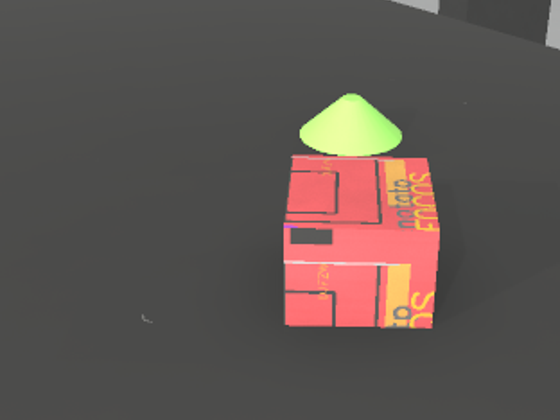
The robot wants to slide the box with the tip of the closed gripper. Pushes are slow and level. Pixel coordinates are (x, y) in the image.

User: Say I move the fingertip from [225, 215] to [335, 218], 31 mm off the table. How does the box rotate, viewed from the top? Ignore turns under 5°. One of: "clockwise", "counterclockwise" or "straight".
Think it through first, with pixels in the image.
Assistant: In the image, it goes mostly right.
The center of mass is at [358, 237]. Projected to the push's height, it's at [359, 219].
The push's line passes through the center of mass.
Pushing right, through the center of mass, slides it with almost no turn.
Answer: straight
